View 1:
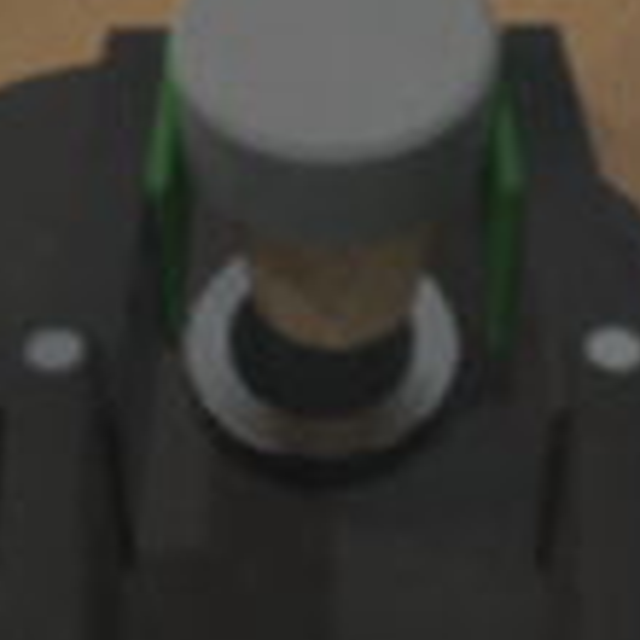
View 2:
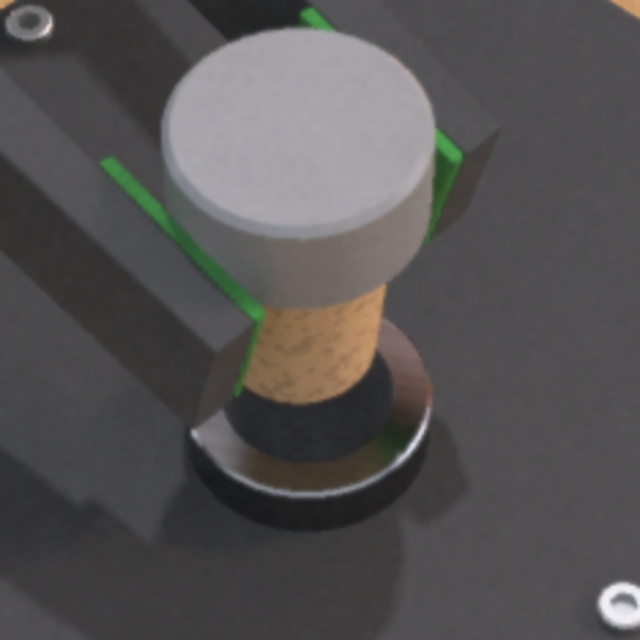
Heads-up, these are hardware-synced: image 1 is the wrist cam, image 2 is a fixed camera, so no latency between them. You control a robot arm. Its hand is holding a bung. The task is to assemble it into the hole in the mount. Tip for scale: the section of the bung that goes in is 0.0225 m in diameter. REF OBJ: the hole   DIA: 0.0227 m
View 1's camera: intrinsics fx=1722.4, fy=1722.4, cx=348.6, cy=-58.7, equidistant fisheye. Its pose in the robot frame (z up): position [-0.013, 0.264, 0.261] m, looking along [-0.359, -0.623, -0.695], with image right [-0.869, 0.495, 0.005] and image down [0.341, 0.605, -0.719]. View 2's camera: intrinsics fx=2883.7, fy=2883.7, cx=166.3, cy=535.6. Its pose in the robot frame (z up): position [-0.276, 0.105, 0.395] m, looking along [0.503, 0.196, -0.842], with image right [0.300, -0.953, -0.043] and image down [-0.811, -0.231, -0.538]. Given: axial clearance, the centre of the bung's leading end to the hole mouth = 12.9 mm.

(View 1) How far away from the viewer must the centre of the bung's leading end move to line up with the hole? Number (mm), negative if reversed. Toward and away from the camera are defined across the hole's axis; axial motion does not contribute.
-0.1
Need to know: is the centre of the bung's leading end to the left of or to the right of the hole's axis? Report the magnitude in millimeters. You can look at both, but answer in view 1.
right, 1.6 mm
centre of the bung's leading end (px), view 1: (334, 276)
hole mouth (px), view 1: (321, 338)
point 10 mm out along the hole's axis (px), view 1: (320, 291)
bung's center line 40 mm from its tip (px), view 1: (334, 37)
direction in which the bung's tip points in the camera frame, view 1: [-0.01, 0.72, 0.69]
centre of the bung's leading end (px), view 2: (299, 340)
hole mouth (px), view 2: (307, 391)
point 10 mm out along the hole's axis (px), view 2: (307, 346)
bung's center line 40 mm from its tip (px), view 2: (297, 133)
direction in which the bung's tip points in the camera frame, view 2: [0.04, 0.54, 0.84]
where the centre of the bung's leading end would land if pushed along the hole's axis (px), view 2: (299, 399)
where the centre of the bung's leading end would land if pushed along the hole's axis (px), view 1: (334, 337)
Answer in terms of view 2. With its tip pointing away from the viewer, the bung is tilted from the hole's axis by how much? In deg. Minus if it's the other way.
0.0
